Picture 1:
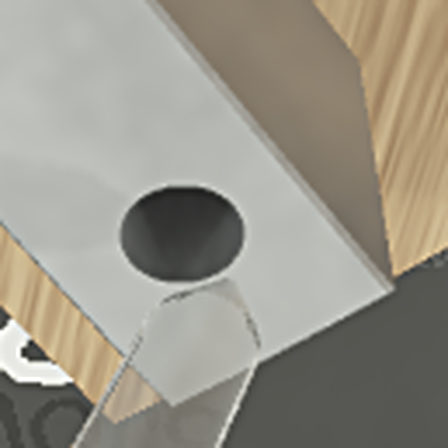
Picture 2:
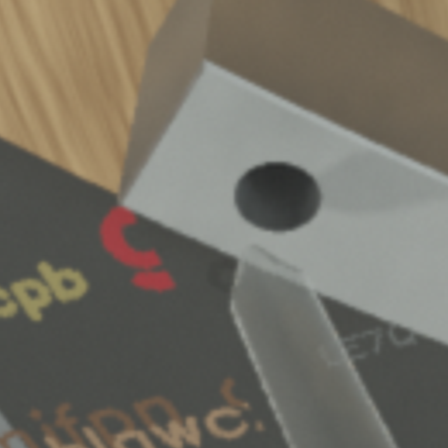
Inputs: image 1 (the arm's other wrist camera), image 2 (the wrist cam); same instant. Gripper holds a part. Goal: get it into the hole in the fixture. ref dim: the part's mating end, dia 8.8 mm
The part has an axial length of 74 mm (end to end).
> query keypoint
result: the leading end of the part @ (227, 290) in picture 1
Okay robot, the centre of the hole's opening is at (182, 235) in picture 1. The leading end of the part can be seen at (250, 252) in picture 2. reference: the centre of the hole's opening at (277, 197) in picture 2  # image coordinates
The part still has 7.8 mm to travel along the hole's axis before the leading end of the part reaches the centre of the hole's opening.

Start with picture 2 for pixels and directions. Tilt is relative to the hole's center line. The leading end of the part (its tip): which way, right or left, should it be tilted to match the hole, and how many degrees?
Right, 17°
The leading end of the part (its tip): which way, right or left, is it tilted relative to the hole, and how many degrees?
Left, 17°
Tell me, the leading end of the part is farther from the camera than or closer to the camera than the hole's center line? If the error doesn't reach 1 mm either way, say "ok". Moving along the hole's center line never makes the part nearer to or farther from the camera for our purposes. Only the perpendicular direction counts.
farther
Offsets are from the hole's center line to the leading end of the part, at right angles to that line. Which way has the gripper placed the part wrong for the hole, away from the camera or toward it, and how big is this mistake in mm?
Away from the camera, 2 mm.
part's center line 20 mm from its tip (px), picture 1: (155, 430)
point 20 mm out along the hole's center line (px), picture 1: (180, 397)
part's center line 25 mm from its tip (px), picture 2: (323, 408)
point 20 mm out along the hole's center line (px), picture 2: (277, 312)
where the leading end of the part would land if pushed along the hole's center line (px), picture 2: (252, 210)
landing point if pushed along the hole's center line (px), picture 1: (225, 231)
